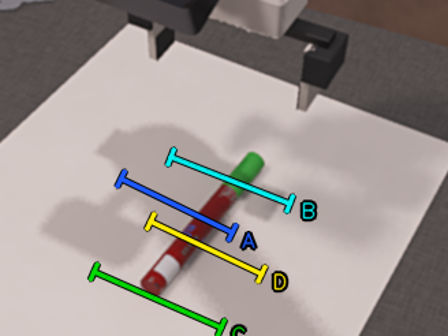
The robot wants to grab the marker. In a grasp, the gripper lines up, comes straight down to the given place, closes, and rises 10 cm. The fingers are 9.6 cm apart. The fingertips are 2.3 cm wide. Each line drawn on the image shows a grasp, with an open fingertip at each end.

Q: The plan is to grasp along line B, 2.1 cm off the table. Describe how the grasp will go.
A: The fingers miss it, and close on air.
